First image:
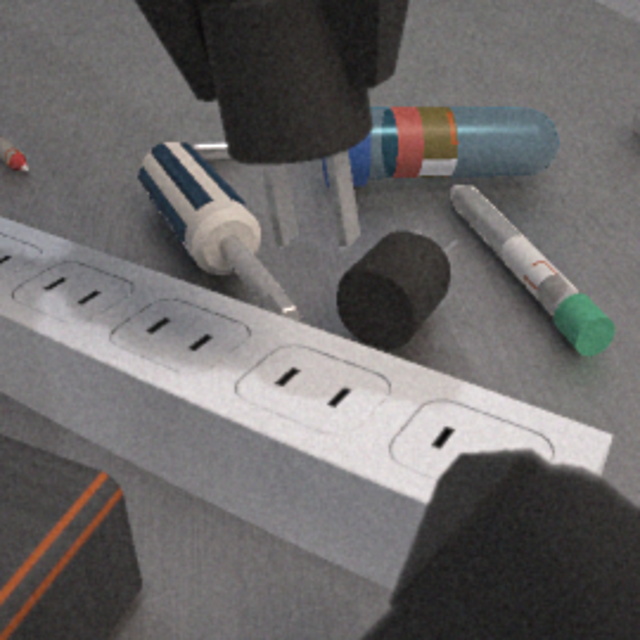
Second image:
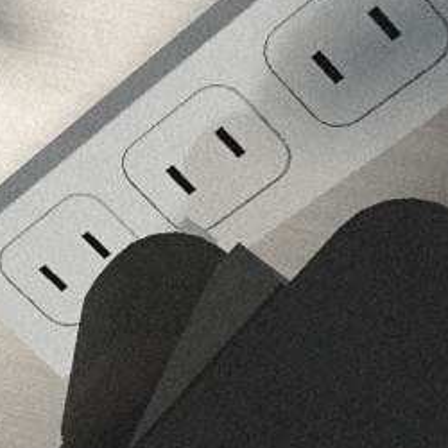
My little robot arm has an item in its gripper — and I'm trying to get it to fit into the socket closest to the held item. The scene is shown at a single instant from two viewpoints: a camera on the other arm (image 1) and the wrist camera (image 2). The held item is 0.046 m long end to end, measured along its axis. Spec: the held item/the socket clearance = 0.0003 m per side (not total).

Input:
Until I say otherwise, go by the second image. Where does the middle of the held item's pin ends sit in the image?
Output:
(173, 259)
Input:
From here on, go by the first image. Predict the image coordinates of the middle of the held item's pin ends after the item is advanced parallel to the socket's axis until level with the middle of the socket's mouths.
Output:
(316, 390)
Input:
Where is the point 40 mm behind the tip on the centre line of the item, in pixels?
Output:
(281, 26)
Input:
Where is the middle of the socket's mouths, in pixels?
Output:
(313, 386)
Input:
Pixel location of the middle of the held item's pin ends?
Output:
(318, 242)
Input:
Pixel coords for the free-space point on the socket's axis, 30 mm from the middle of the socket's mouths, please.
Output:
(314, 258)
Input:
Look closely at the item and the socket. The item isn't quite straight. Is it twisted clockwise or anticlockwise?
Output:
anticlockwise
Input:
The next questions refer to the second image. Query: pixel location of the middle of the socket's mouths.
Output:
(205, 161)
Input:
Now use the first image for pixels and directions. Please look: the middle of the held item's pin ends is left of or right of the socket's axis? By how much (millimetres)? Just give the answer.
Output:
right, 0.7 mm
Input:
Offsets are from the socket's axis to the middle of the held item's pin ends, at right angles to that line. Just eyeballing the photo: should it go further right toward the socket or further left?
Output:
It should go further left.
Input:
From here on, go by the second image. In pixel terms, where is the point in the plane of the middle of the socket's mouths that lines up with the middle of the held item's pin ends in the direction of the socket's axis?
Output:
(197, 162)
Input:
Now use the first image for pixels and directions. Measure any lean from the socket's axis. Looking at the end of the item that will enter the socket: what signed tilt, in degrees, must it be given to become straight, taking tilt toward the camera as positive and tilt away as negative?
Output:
-6°
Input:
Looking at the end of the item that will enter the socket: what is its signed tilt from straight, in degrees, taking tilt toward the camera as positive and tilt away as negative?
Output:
6°
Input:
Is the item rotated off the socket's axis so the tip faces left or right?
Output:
right
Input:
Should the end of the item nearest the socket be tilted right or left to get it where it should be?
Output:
left
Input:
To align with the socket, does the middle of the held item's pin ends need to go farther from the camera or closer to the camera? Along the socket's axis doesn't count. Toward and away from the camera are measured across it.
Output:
farther
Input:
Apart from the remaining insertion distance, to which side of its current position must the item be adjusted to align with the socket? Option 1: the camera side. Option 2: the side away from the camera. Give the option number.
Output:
2
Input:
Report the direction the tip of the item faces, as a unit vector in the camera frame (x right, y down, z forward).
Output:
[0.14, 0.86, 0.48]
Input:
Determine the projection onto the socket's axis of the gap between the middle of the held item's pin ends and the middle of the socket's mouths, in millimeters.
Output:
34.1 mm
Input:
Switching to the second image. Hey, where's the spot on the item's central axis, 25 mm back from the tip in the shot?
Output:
(175, 339)
